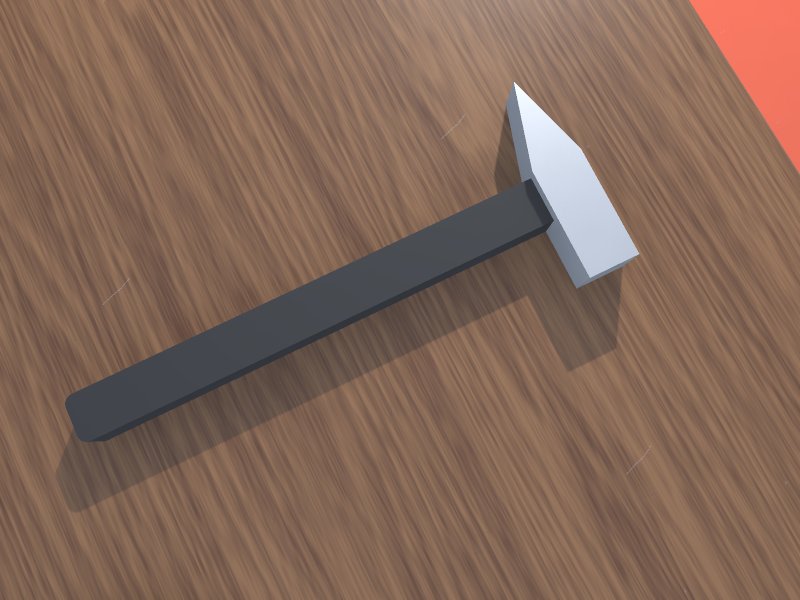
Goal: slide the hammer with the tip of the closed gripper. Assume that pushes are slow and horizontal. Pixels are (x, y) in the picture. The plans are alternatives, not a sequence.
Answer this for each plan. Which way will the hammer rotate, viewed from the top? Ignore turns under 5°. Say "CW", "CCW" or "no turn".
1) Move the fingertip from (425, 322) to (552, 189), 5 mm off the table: CW
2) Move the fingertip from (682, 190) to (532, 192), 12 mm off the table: CCW
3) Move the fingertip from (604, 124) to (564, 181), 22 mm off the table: no turn
